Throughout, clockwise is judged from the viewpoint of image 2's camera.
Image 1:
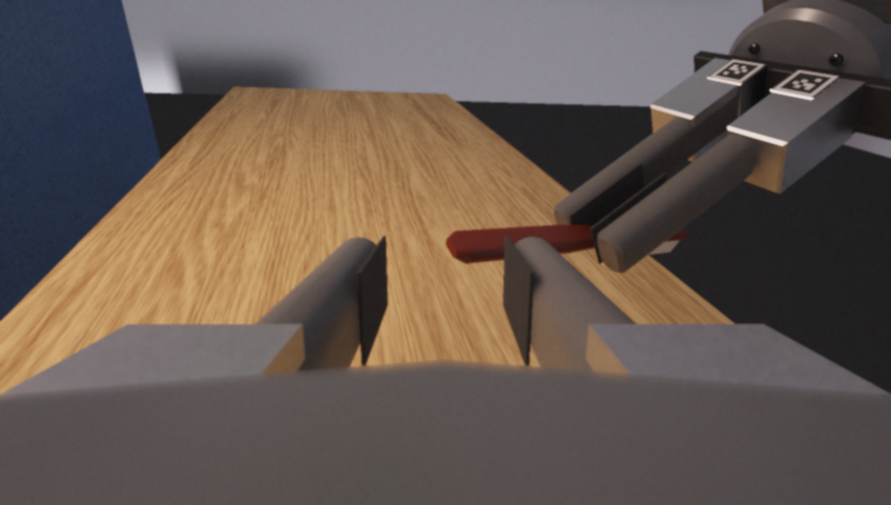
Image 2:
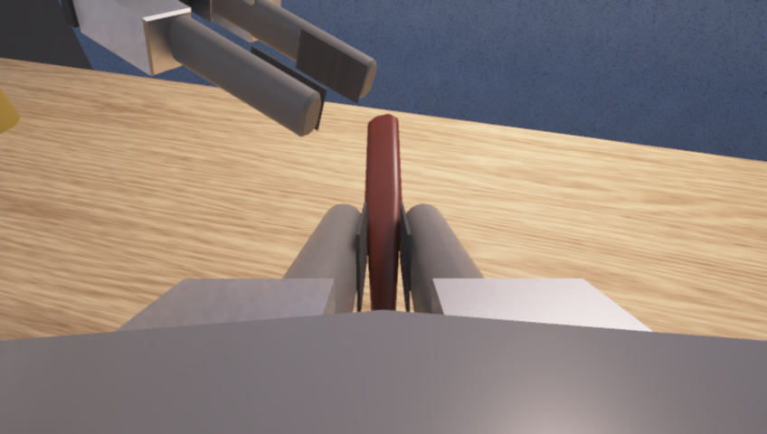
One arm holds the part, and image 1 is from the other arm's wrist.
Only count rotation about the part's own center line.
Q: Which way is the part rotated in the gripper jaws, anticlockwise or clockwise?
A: Anticlockwise

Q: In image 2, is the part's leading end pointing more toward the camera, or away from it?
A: Away

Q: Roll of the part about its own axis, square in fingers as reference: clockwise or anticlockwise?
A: Anticlockwise
